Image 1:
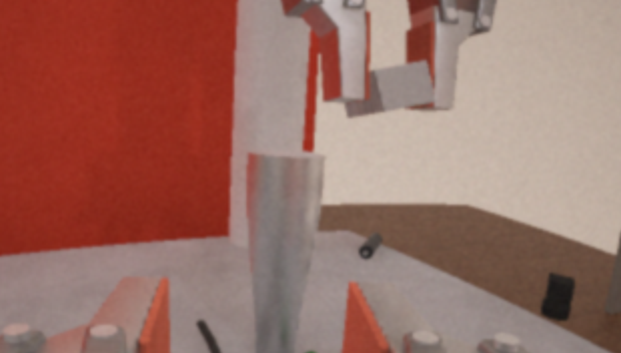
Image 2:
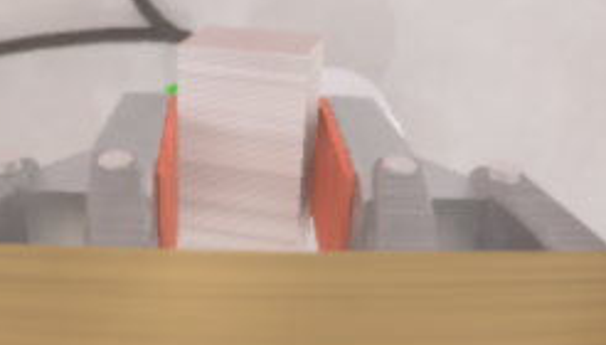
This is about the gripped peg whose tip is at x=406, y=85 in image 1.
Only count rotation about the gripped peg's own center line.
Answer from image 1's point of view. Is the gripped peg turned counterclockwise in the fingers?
yes
